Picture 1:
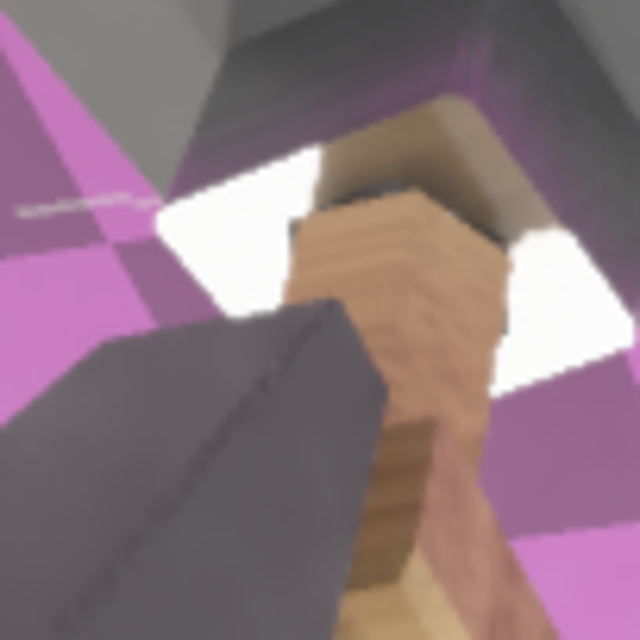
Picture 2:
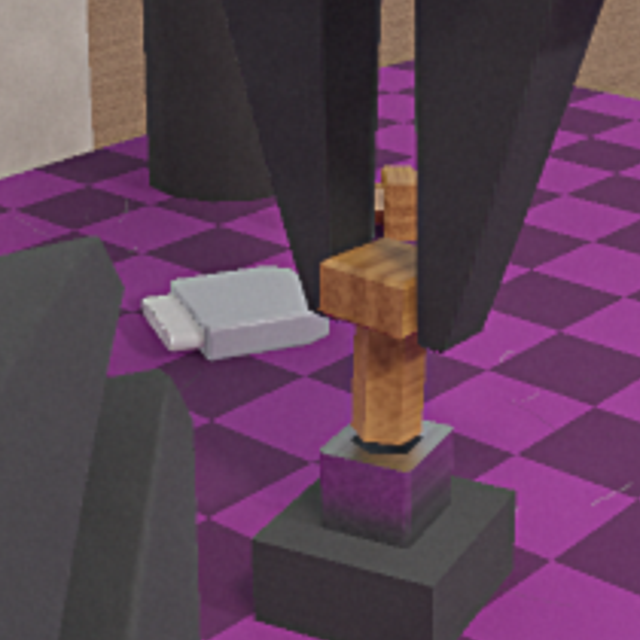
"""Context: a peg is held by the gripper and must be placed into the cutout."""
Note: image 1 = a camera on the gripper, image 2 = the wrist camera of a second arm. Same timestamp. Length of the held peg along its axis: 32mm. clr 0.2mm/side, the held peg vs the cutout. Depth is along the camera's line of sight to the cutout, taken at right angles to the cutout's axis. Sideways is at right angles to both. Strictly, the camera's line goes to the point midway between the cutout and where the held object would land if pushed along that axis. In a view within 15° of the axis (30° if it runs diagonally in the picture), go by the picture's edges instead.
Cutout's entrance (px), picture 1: [400, 279]
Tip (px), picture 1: [401, 283]
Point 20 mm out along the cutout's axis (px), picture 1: [325, 537]
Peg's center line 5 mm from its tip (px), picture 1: [388, 345]
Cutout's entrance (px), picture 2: [387, 439]
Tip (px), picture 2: [386, 429]
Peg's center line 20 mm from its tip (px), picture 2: [391, 323]
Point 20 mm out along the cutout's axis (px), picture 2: [387, 334]
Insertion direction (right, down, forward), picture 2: [-0.03, 0.90, 0.43]
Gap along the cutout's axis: 1 mm
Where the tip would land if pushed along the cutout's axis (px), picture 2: [386, 436]
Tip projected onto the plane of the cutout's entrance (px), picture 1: [406, 267]
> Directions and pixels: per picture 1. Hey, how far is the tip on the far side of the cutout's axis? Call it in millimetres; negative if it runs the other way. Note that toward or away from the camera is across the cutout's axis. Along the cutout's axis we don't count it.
-1
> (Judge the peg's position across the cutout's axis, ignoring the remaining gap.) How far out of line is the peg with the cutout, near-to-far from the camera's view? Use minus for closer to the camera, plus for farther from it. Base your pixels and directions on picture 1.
-1 mm
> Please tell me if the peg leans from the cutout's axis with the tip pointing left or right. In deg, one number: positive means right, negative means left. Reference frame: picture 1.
-2
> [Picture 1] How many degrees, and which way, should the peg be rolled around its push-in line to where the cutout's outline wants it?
11° counterclockwise.
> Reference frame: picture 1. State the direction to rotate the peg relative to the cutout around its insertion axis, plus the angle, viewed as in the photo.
counterclockwise, 11°
